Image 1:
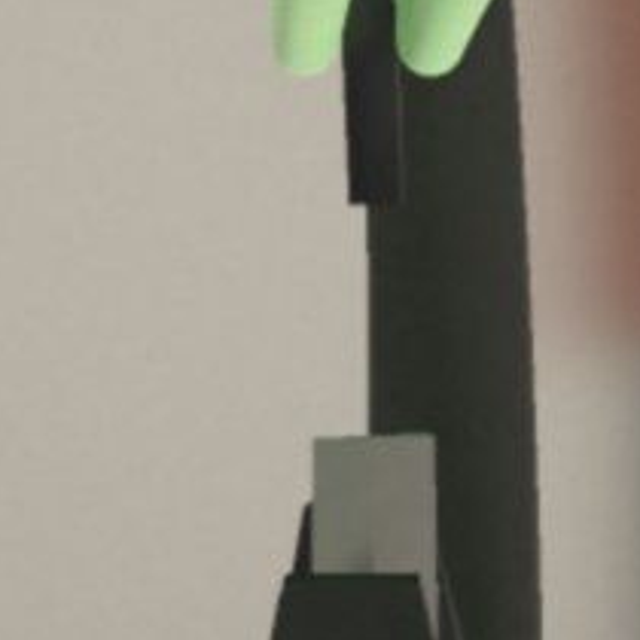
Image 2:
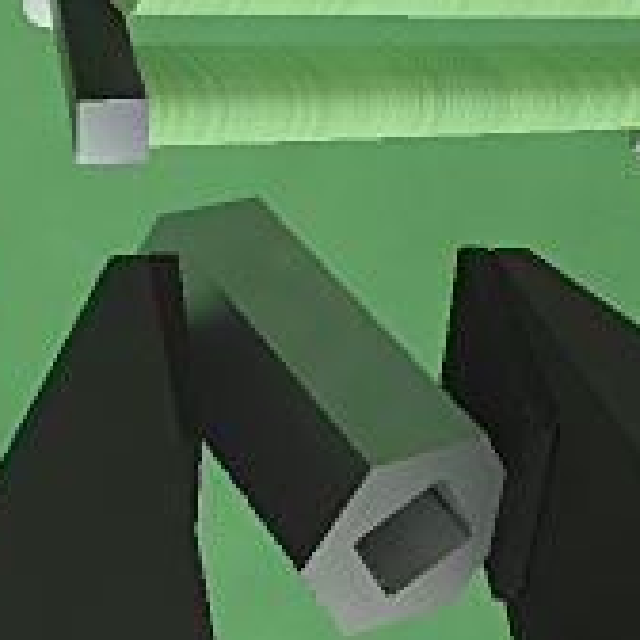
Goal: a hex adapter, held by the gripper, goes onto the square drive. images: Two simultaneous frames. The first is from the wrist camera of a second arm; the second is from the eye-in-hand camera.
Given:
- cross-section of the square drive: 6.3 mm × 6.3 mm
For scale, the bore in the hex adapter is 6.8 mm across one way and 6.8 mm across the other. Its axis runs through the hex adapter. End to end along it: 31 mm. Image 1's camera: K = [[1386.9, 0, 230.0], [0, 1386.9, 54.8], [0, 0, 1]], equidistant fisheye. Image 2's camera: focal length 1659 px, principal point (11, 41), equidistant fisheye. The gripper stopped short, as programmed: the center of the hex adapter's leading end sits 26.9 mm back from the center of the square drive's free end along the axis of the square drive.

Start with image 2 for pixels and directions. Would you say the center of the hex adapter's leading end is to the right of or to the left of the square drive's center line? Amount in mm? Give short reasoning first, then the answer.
Leading end at (202, 283), square drive at (112, 131)
Gap along the axis ≈ 26.9 mm
Pushed straight on, it lands at (156, 119)
Its miss has a component of 45.0 px to the right
Scale that way ≈ 11.27 px/mm
Offset = 45.0 / 11.27 = 4.0 mm
Answer: 4.0 mm right

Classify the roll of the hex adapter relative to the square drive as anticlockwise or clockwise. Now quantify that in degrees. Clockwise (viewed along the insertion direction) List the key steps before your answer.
Across its leading end, its midline runs from (127, 336) to (276, 229)
Matched to the square drive, that would run from (117, 301) to (283, 265)
So it's rolled about 29° anticlockwise
Answer: 29 degrees anticlockwise

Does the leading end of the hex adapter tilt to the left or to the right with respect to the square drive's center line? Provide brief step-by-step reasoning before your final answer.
Leading end at (202, 283)
30 mm back along its center line: (405, 527)
If it were straight, that would be at (275, 550)
The difference has a component of 133.5 px to the right
At about 16.54 px/mm, that's 133.5 / 16.54 = 8.1 mm
Its tail end leans asin(8.1 / 30) = 16° that way, so its leading end points to the left
Answer: Left

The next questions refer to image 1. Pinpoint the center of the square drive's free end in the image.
(376, 202)

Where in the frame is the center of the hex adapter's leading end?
(374, 437)

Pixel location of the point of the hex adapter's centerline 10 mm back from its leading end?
(375, 523)

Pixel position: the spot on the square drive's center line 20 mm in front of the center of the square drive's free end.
(382, 372)

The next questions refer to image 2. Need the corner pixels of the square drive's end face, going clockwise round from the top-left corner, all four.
(77, 101), (149, 98), (147, 161), (77, 164)

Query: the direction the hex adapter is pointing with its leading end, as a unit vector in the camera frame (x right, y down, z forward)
[-0.33, -0.39, 0.86]

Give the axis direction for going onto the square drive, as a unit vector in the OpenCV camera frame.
[-0.05, -0.41, 0.91]

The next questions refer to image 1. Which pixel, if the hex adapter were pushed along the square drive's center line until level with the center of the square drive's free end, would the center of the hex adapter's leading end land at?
(366, 206)

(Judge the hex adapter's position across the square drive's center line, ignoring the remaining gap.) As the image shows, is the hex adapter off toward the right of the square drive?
No
